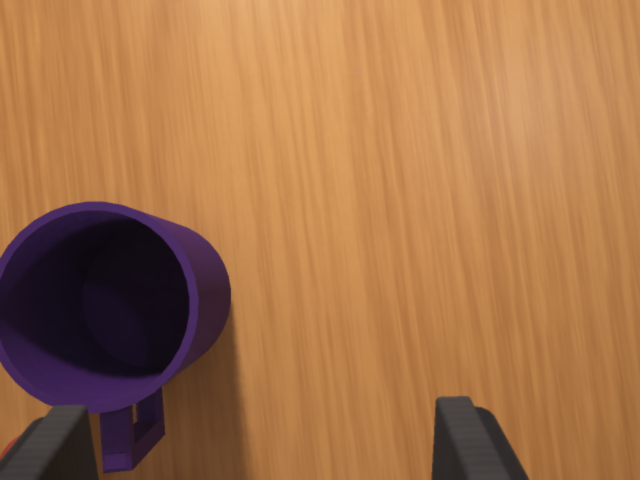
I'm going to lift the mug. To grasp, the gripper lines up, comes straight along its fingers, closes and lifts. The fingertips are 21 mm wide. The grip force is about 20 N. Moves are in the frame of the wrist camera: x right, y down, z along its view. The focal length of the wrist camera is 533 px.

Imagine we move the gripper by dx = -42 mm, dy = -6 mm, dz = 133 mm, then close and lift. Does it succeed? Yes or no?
Yes
